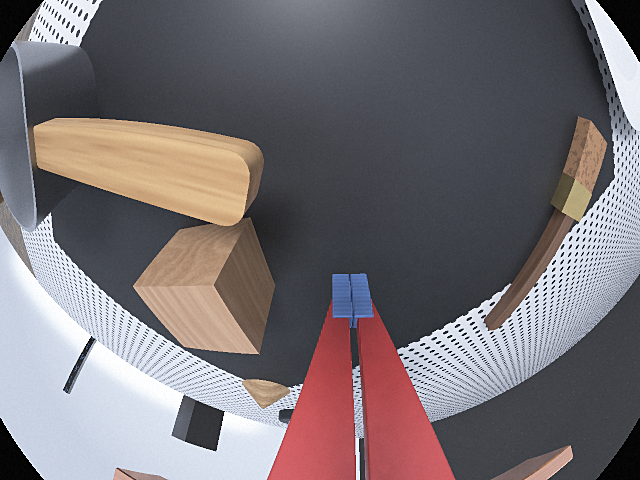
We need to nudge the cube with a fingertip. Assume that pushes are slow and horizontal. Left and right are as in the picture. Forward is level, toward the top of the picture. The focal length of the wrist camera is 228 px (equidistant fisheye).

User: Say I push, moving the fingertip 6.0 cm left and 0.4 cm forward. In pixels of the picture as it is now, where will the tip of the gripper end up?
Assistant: [225, 269]

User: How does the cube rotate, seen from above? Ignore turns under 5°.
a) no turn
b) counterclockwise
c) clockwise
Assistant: b

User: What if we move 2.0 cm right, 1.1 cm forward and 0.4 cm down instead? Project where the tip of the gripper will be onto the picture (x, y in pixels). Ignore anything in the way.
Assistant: [392, 256]

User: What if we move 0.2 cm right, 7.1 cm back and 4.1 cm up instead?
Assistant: [343, 407]

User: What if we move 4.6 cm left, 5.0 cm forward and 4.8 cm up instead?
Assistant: [156, 255]

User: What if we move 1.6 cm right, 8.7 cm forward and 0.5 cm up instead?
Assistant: [416, 73]
